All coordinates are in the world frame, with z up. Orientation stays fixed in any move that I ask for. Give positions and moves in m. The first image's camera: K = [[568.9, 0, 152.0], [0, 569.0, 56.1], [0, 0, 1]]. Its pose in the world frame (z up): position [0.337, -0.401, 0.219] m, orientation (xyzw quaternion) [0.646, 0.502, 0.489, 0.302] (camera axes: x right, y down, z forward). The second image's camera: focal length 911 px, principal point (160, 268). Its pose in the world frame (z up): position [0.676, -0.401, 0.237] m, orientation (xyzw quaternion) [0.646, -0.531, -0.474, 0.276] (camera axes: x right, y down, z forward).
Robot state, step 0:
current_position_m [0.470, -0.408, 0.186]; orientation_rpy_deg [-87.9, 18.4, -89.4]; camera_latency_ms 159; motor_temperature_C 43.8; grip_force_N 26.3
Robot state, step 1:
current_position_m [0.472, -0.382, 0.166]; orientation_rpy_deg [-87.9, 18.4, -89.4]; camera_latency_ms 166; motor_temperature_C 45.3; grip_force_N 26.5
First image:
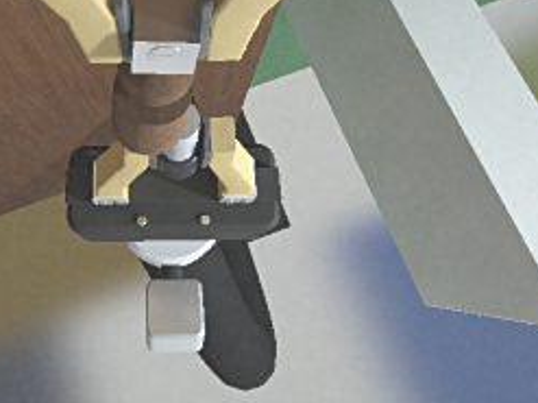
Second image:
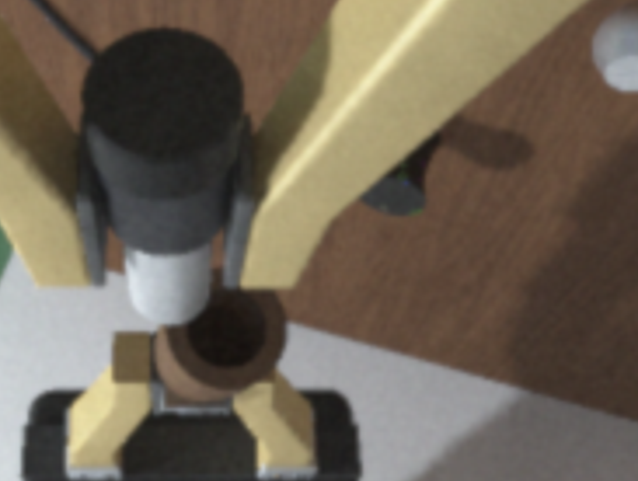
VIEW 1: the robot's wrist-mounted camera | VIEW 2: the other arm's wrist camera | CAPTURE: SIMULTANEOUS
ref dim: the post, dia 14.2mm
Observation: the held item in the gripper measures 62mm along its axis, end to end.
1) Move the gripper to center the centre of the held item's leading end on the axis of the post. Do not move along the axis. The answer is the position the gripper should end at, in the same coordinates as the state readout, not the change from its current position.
[0.472, -0.371, 0.166]

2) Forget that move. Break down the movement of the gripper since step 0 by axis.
[0.002, 0.026, -0.020]

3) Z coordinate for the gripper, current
0.166
